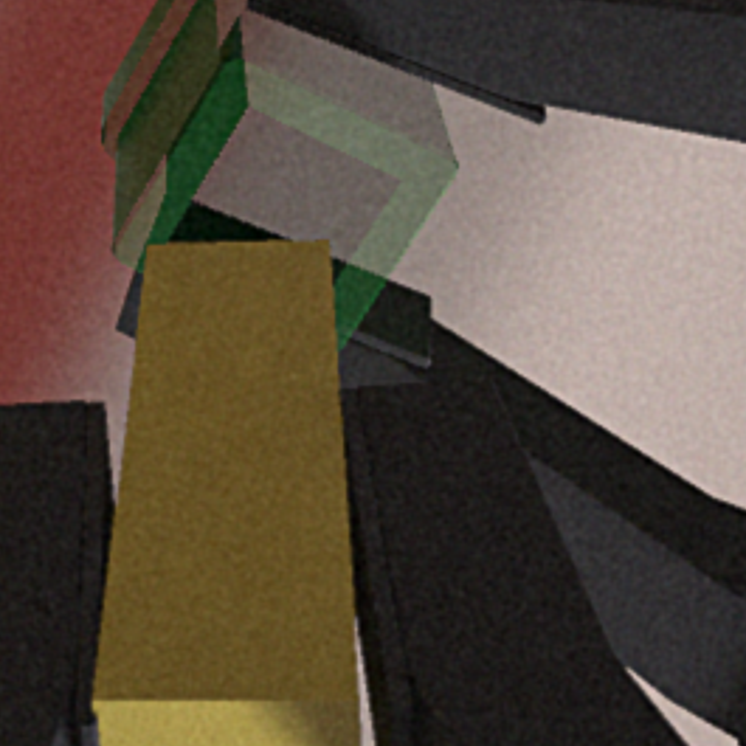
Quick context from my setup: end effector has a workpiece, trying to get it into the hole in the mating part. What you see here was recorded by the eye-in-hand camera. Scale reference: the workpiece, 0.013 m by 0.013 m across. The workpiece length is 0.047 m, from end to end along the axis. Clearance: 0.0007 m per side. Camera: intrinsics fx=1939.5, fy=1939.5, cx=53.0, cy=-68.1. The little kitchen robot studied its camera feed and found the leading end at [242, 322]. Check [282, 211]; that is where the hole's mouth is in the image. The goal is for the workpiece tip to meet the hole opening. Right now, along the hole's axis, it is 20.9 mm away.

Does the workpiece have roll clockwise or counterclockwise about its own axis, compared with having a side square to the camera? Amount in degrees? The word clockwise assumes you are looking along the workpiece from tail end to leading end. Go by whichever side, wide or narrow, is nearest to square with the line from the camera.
counterclockwise, 4°
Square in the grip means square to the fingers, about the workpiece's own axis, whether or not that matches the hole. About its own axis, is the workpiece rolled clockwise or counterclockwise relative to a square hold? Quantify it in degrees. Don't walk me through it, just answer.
0°
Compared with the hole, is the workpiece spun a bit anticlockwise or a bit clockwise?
anticlockwise
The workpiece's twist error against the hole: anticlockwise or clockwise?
The twist error is anticlockwise.
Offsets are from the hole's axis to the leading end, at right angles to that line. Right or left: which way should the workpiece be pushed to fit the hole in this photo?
It should be pushed to the right.
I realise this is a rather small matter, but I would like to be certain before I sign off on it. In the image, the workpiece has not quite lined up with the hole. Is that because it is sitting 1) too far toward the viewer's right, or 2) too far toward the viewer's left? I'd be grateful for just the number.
2
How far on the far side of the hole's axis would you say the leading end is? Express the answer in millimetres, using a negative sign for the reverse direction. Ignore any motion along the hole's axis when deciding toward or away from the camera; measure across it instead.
-2.9
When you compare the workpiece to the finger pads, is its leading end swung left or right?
right
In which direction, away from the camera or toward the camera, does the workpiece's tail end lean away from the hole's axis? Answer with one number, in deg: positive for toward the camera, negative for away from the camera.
2
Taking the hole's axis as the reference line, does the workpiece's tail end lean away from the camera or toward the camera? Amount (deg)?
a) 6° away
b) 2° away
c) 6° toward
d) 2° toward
d
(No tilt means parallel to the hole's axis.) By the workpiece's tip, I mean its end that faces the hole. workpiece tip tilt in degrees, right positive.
3
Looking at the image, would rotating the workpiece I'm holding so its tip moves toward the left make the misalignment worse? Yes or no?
No
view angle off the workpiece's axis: 30°
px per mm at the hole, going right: 12.1
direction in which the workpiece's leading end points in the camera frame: [0.10, -0.32, 0.94]
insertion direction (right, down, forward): [0.05, -0.36, 0.93]
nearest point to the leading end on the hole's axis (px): [299, 352]
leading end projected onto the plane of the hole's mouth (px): [232, 184]
